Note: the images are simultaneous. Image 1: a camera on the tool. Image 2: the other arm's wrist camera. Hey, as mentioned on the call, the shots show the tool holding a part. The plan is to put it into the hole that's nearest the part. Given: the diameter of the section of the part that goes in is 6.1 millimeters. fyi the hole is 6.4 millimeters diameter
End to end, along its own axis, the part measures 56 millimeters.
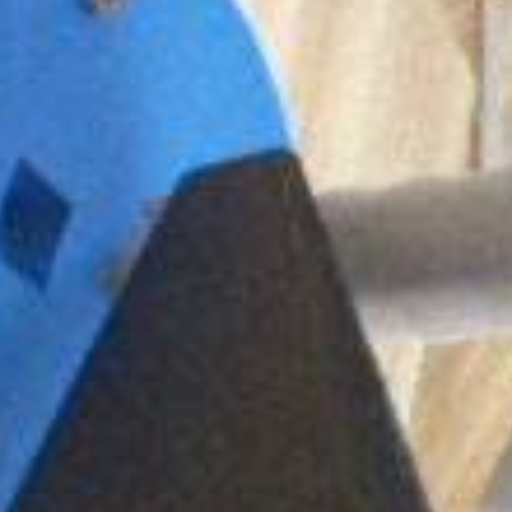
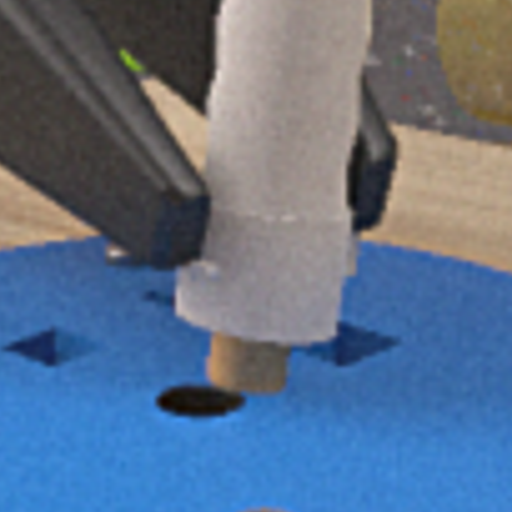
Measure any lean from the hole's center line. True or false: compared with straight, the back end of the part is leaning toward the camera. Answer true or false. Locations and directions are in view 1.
true

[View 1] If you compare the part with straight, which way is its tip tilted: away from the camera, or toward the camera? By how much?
Away from the camera, 9 degrees

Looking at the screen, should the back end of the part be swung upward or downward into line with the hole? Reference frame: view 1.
downward

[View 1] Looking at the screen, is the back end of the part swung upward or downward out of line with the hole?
upward

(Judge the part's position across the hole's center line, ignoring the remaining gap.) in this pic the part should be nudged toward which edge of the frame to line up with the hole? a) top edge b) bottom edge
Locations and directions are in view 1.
b

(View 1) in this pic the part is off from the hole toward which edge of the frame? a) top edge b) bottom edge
a

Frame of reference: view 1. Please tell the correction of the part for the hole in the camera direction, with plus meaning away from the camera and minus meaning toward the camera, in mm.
+3 mm
